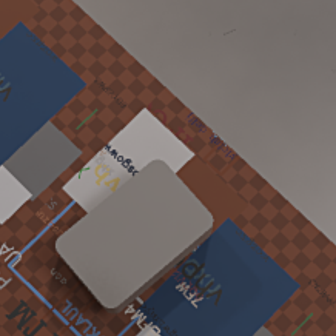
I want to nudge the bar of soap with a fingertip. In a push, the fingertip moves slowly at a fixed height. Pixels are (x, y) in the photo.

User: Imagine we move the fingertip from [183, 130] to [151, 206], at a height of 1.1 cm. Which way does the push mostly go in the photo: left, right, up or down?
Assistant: down

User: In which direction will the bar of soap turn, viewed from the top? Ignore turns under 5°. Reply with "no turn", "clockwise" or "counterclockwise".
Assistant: no turn
